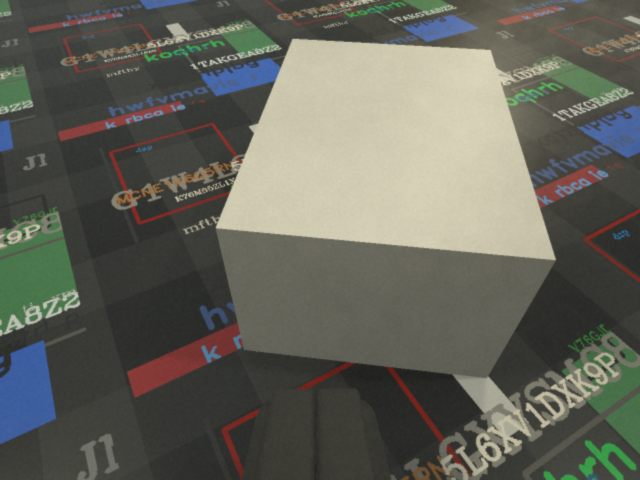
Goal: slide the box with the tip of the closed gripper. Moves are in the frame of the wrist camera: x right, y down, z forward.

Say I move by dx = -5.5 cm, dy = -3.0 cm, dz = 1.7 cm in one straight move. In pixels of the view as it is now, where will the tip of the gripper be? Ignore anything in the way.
(100, 293)

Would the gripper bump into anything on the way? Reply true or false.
false
